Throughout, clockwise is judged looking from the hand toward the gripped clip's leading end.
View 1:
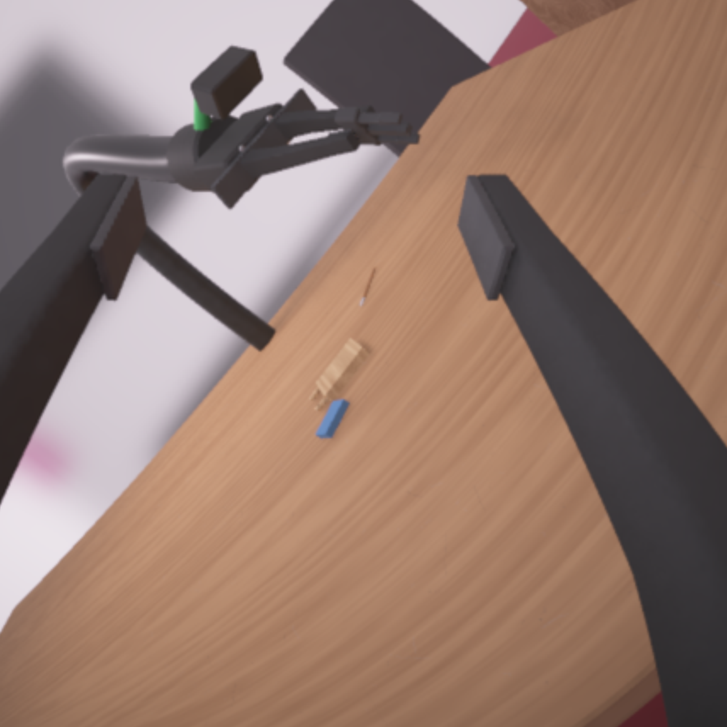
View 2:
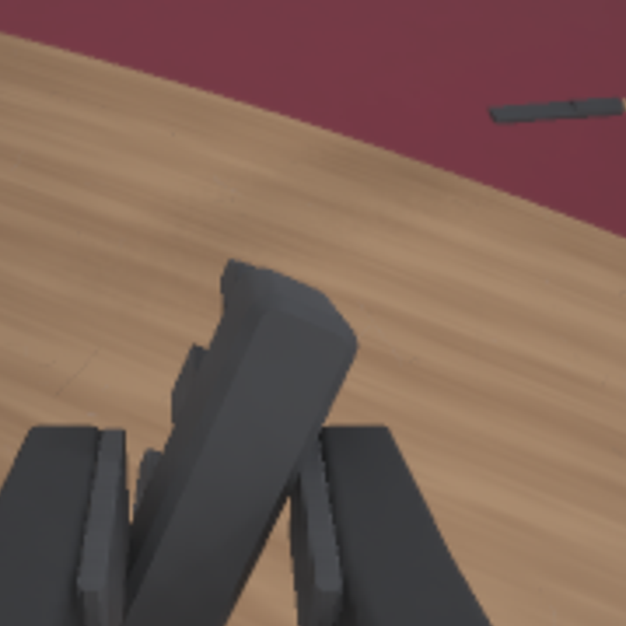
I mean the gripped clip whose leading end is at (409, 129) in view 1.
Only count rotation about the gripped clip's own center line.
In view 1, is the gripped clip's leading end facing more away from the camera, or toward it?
toward
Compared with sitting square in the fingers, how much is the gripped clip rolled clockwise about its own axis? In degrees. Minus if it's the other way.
+23
